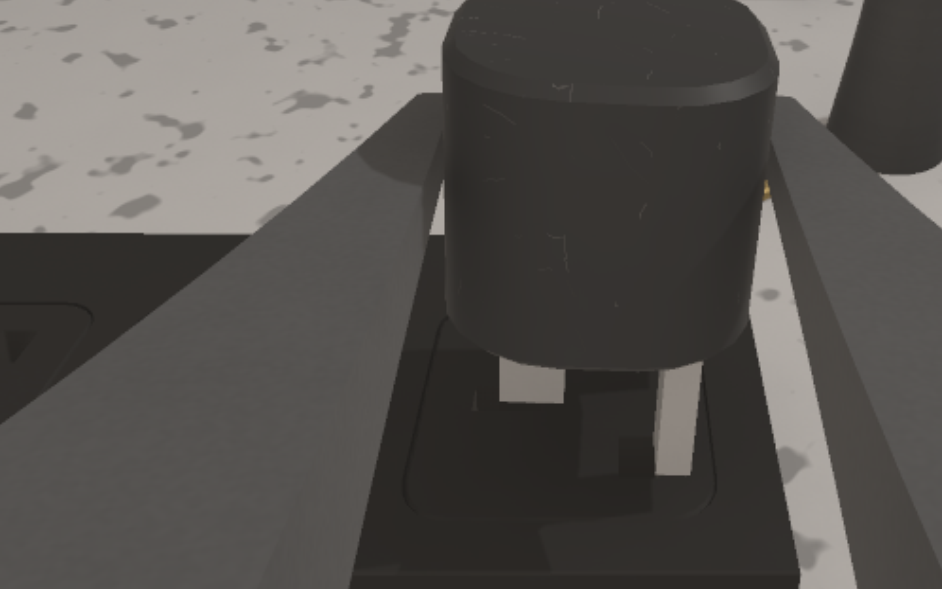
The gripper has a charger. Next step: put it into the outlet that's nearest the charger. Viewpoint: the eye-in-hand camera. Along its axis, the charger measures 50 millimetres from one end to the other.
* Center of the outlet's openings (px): (564, 398)
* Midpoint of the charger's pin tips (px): (591, 397)
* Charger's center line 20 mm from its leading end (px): (599, 261)
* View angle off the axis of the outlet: 50°
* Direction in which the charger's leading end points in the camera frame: [-0.06, 0.90, 0.43]
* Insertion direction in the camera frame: [-0.02, 0.89, 0.45]
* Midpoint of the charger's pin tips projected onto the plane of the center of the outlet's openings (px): (591, 425)
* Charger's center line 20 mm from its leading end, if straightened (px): (592, 263)

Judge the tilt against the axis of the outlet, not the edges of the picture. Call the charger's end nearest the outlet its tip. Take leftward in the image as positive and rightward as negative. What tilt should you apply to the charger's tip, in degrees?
-2°

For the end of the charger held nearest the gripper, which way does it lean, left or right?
right

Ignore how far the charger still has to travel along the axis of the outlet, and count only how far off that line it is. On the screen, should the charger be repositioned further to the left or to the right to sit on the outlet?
It should be repositioned further to the left.

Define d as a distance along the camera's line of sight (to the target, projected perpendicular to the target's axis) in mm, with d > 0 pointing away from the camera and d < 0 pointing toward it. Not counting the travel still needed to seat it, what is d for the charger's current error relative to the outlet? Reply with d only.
-5.3

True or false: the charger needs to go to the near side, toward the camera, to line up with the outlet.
False

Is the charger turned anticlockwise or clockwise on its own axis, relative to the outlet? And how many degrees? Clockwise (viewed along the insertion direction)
0°
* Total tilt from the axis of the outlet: 3°
